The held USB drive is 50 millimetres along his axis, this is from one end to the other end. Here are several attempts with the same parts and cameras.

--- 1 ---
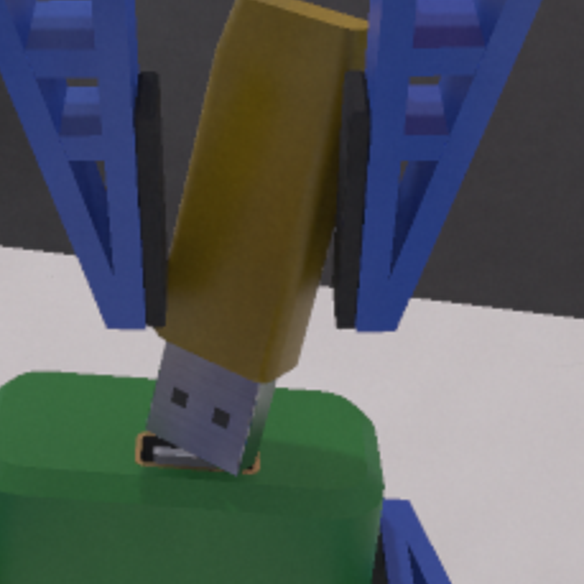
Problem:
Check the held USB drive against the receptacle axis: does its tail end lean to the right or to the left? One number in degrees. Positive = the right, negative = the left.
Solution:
9
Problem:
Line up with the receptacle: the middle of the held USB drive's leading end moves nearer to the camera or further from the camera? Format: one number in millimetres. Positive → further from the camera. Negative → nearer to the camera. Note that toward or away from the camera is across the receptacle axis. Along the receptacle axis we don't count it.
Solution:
1.5
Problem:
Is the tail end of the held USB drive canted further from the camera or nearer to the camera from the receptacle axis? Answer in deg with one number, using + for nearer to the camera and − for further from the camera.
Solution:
-8
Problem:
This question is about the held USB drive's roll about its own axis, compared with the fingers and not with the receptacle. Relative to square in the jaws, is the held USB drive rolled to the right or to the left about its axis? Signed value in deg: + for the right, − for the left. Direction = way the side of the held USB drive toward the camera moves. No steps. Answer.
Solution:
-29
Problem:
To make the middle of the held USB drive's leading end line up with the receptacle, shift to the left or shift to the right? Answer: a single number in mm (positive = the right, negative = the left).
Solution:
-0.2
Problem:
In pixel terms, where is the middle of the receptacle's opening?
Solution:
(197, 452)
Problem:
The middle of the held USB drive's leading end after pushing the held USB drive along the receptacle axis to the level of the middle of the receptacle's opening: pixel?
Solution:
(198, 460)

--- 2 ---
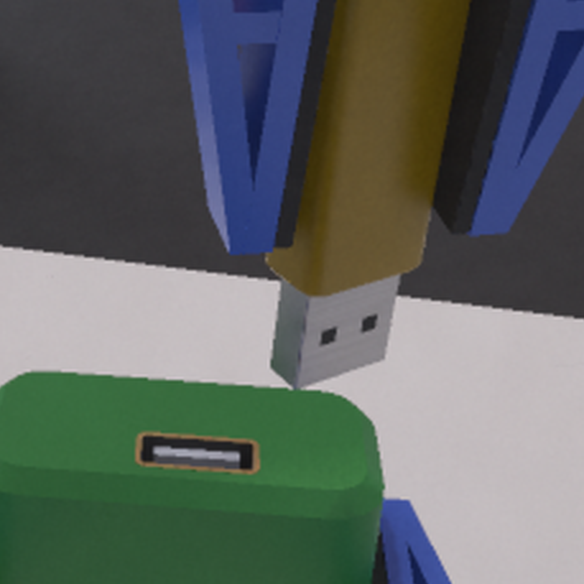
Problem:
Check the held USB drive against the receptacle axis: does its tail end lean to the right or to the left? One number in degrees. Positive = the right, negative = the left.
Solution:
2
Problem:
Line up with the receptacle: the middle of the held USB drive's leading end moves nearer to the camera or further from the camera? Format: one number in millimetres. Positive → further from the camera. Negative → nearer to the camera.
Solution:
2.9
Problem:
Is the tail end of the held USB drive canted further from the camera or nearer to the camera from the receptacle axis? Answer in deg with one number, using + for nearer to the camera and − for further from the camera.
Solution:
2
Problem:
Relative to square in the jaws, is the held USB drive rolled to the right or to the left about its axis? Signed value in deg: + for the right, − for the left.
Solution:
18
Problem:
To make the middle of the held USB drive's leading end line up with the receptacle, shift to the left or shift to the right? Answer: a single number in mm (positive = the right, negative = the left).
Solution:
-12.9
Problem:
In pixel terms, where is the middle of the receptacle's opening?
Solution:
(197, 452)
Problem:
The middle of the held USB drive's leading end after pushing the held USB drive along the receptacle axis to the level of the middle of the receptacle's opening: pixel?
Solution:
(313, 483)

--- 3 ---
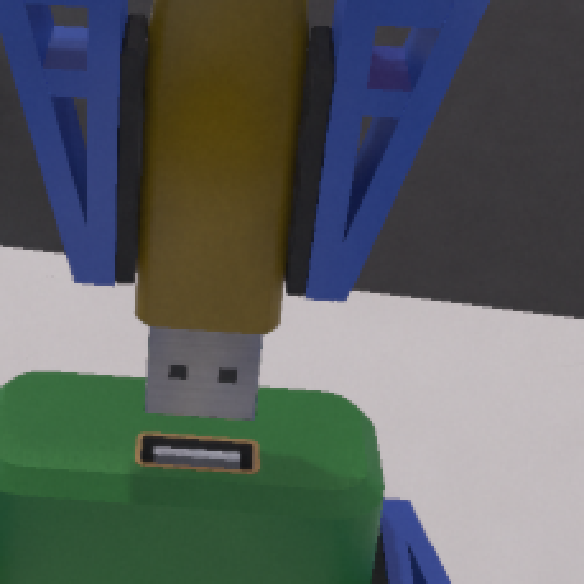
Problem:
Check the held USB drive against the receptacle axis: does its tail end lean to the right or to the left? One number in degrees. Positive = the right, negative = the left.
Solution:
0
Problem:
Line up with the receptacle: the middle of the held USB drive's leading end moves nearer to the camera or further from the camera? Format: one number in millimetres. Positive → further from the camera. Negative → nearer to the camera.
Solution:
-0.1
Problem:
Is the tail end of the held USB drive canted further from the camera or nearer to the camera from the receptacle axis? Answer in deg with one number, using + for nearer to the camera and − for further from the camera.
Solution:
0
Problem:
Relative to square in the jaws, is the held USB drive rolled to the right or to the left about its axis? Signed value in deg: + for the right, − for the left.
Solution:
0
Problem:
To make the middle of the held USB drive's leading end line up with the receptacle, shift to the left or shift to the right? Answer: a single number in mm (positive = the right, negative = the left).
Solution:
0.1
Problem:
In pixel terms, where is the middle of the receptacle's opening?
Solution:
(197, 452)
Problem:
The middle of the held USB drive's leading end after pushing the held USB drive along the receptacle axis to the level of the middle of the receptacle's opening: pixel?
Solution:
(196, 452)

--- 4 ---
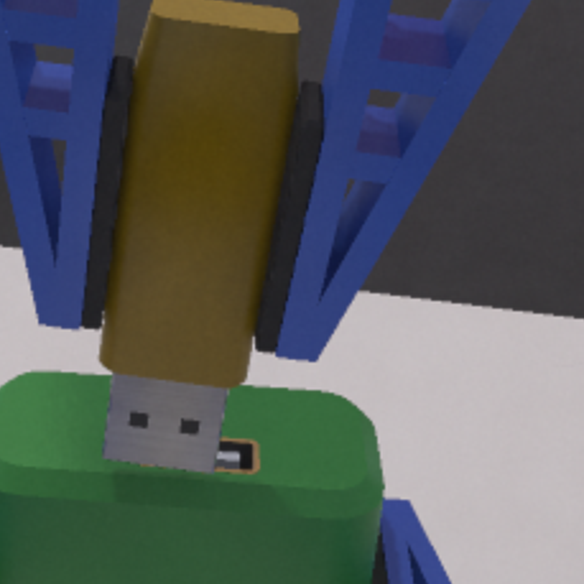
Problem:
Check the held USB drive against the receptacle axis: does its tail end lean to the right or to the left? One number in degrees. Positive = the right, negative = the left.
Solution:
4
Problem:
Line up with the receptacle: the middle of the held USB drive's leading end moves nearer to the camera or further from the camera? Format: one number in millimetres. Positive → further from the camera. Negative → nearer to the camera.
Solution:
5.5
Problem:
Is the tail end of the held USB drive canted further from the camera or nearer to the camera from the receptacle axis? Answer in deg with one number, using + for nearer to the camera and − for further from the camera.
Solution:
0
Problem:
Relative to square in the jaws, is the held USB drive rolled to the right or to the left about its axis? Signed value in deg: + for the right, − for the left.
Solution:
0
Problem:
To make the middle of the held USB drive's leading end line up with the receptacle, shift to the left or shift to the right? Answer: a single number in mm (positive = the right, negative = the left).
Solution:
4.2
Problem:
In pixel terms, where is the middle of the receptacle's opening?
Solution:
(197, 452)
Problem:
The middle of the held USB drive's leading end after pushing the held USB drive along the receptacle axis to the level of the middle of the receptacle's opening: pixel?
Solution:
(157, 480)

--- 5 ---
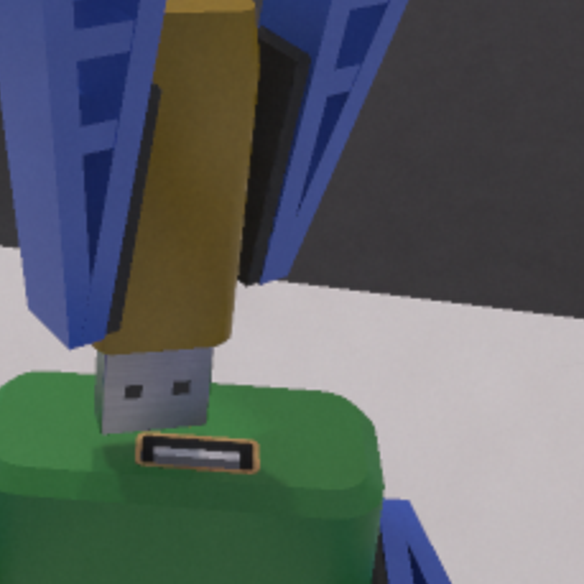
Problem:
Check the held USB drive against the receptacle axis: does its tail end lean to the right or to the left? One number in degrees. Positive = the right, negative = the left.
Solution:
1
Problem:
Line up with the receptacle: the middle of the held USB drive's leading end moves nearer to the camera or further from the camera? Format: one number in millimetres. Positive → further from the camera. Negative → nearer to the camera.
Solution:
-0.7
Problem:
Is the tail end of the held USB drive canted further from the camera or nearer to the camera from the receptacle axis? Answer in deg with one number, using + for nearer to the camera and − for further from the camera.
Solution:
4
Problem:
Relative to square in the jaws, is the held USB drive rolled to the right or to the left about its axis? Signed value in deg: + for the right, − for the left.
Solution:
-26
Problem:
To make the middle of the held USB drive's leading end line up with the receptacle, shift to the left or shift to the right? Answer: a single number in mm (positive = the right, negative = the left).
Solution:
5.5
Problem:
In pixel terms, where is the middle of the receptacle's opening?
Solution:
(197, 452)
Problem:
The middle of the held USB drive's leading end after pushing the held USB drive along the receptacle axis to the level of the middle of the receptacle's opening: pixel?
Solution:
(148, 445)

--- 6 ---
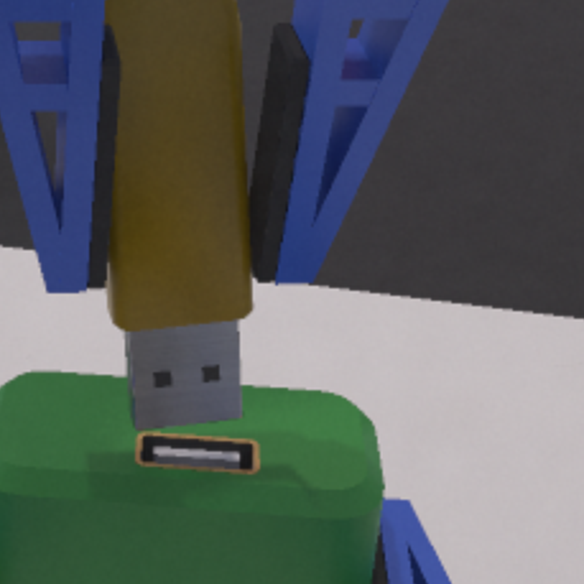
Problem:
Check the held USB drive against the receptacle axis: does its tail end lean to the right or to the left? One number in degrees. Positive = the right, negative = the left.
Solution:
-7
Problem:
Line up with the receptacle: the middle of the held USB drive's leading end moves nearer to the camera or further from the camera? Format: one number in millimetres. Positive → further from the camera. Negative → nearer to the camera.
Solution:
-0.1
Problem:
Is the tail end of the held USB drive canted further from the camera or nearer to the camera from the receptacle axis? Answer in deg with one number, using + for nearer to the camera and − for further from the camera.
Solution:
-11
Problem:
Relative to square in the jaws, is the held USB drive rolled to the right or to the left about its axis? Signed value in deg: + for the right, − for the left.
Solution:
0
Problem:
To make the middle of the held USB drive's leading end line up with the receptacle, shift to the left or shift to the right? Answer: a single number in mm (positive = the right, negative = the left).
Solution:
1.5
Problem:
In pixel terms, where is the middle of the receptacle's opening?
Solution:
(197, 452)
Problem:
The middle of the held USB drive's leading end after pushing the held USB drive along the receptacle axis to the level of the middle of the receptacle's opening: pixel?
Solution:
(183, 451)

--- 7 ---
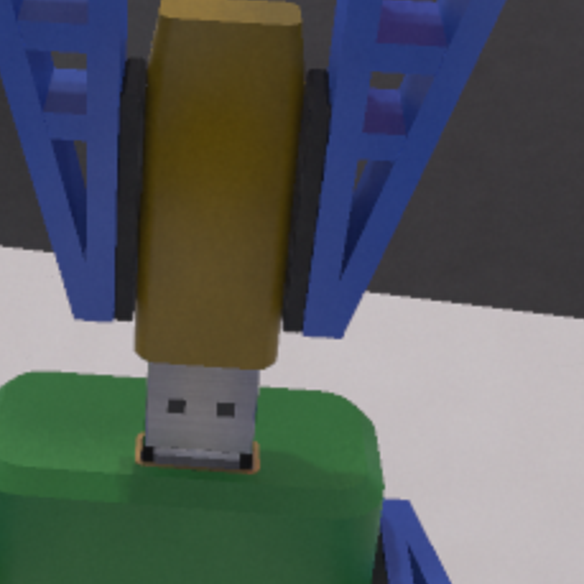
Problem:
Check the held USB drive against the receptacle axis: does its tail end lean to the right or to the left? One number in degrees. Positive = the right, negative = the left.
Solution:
0
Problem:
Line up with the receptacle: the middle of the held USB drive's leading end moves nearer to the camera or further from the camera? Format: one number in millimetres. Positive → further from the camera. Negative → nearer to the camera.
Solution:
0.0
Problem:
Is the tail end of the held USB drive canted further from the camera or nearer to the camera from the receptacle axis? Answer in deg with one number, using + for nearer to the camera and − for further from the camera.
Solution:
0
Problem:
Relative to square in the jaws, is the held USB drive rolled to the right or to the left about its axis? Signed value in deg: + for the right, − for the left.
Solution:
0
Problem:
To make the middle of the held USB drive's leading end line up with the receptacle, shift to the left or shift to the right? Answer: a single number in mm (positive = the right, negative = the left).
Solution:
0.0
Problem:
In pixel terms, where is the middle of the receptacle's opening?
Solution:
(197, 452)
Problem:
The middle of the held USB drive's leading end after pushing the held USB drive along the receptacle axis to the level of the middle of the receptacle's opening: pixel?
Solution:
(197, 452)

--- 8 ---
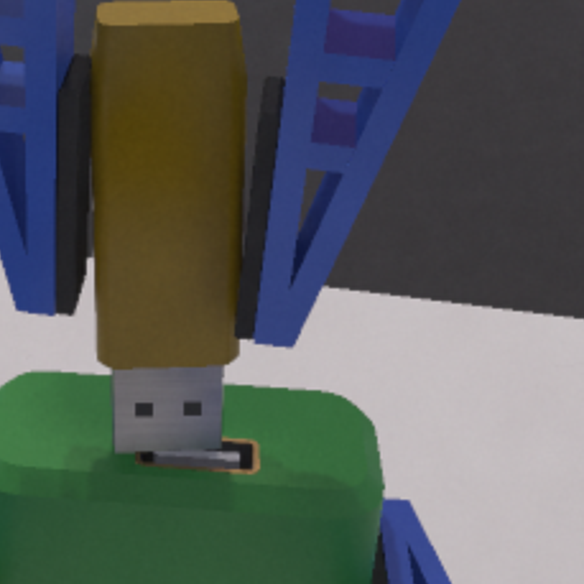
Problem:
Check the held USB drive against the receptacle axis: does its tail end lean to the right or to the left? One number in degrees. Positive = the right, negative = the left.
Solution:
-3
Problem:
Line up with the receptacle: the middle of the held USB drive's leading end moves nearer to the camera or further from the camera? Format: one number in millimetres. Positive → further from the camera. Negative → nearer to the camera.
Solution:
-0.2
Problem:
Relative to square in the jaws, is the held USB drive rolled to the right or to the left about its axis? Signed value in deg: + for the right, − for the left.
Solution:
11
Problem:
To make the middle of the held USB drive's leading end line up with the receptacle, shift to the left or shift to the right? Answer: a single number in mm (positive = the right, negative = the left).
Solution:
3.5
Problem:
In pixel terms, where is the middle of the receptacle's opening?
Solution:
(197, 452)
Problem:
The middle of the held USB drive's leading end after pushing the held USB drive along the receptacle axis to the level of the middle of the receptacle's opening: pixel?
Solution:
(166, 449)
